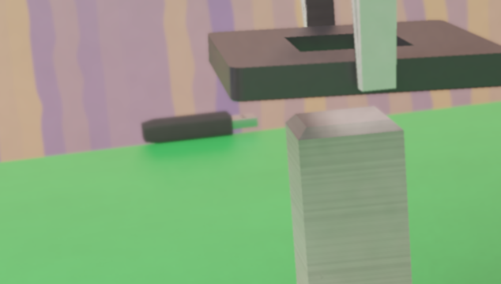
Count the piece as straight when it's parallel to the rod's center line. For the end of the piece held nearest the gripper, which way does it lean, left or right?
right
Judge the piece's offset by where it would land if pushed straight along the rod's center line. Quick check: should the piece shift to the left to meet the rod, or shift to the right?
It should shift to the left.
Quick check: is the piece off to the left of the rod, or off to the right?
It's off to the right.
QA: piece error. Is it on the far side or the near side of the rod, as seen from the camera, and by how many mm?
Near side, 4 mm
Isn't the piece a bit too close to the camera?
Yes
